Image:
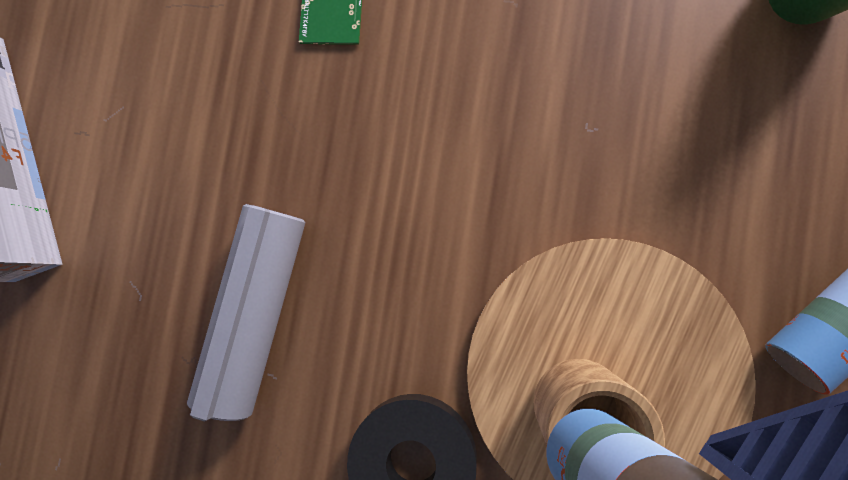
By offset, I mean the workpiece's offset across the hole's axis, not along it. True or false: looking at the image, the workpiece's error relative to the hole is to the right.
False
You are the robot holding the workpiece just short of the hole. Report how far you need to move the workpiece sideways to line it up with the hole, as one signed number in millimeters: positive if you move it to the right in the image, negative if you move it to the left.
+6 mm
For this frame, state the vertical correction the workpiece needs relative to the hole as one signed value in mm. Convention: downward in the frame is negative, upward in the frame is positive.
+1 mm
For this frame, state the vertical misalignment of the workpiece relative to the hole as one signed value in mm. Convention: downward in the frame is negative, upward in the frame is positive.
-1 mm
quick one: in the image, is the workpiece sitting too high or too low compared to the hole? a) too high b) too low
b
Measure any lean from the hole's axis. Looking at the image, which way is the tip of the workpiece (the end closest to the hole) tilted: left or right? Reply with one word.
left
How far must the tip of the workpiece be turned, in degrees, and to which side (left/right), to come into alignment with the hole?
10 degrees, right
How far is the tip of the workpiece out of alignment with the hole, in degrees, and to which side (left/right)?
10 degrees, left
